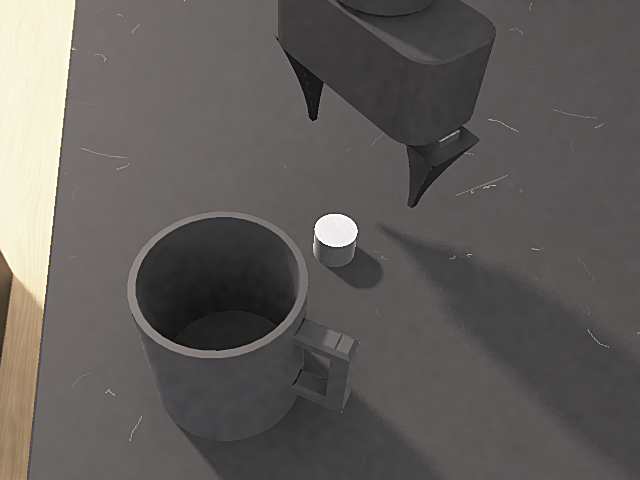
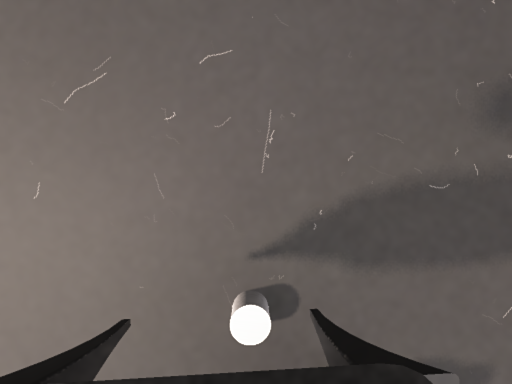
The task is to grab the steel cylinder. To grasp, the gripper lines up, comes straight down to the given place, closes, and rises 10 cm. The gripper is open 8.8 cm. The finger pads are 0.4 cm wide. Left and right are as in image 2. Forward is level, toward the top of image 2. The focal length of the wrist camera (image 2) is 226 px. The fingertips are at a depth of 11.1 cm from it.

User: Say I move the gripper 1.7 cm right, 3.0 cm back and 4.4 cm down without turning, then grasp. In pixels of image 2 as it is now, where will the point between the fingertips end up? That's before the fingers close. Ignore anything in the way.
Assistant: (254, 322)

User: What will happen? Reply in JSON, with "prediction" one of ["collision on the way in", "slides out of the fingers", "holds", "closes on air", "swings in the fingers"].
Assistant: {"prediction": "holds"}
